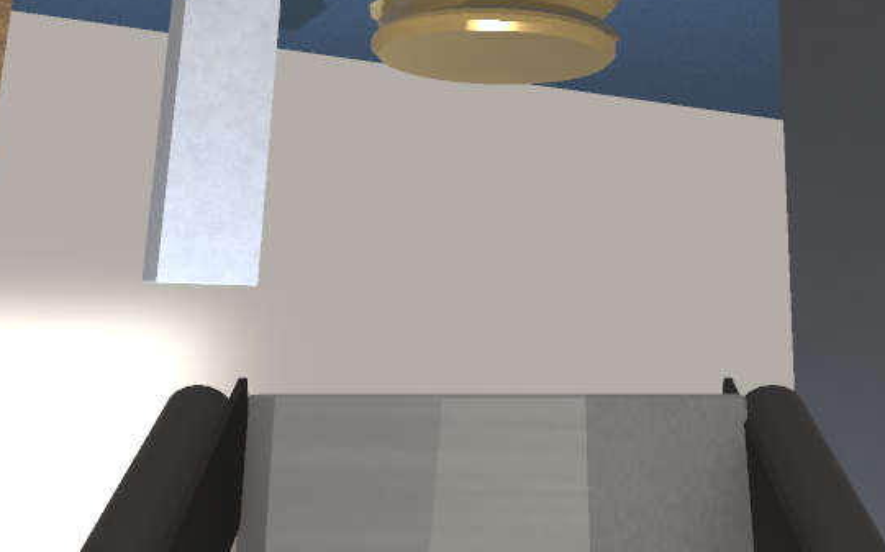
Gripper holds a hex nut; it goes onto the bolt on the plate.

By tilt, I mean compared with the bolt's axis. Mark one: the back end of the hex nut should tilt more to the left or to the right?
left
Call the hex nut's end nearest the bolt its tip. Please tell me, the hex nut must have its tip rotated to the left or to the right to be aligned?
To the right.
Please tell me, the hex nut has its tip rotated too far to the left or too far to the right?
Too far to the left.
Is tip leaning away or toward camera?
away
